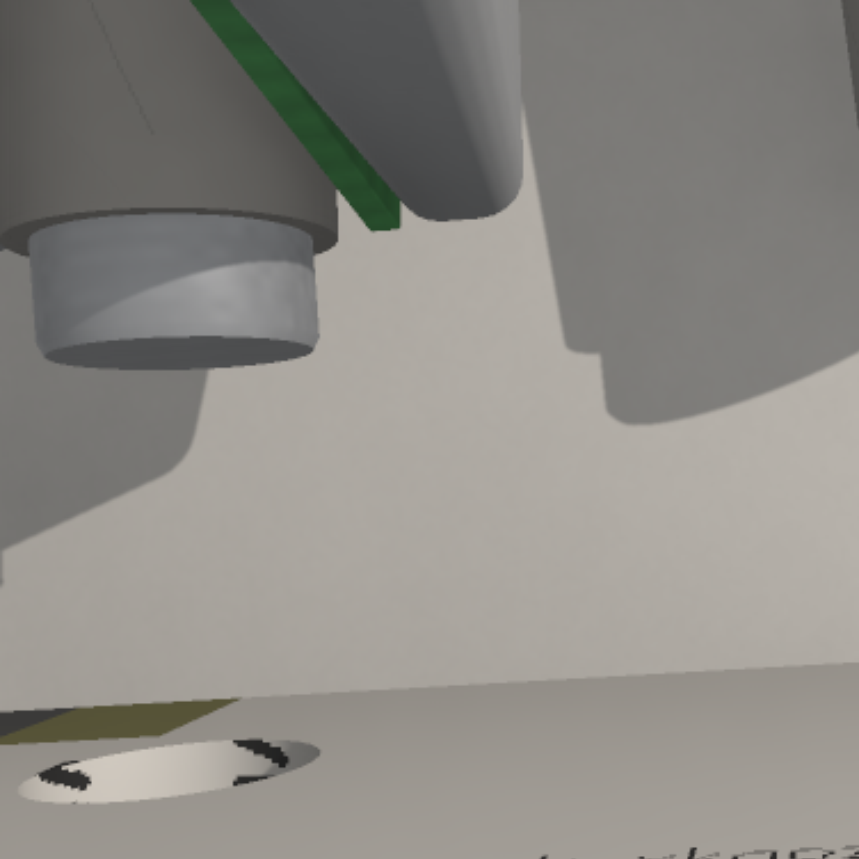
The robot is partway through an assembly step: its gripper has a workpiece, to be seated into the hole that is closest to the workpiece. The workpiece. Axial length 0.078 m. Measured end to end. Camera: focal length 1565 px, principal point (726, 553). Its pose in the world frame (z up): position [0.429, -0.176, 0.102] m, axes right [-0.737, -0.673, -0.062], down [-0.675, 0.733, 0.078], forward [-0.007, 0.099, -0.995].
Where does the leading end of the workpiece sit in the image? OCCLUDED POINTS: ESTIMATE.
(182, 354)

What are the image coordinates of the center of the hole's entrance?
(173, 768)

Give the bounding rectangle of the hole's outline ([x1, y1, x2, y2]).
[18, 739, 319, 803]

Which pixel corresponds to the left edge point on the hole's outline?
(17, 788)

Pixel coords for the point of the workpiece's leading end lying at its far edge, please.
(182, 369)

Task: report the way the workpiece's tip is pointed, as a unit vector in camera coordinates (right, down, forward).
[0.07, 1.00, 0.01]

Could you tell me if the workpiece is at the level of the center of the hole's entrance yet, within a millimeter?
no

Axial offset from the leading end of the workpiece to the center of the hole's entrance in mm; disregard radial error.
21 mm

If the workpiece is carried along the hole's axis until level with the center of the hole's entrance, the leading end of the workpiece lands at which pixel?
(220, 762)

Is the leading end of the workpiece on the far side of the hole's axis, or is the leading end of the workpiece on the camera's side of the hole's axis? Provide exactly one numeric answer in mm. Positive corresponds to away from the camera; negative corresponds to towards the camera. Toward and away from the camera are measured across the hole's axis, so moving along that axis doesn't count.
0

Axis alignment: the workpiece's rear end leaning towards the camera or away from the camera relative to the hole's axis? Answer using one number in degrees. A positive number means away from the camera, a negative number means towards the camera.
3

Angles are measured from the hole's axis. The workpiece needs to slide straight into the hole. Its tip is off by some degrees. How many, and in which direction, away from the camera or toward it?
3 degrees, toward the camera.

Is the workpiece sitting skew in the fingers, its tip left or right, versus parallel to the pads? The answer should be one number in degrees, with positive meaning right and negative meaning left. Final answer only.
0

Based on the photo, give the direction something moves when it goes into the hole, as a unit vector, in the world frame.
[-0.72, 0.69, 0.00]

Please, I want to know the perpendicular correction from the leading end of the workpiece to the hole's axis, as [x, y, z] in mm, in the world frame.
[1.4, 1.5, 1.0]

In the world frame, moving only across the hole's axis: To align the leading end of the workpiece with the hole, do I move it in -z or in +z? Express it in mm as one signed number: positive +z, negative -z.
1

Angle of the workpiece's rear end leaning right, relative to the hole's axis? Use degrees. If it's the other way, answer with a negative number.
1

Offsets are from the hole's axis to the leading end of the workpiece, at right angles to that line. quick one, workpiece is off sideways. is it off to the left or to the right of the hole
to the right

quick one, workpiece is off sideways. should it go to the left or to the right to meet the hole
to the left

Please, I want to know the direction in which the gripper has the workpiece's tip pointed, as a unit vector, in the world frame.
[-0.72, 0.69, 0.06]
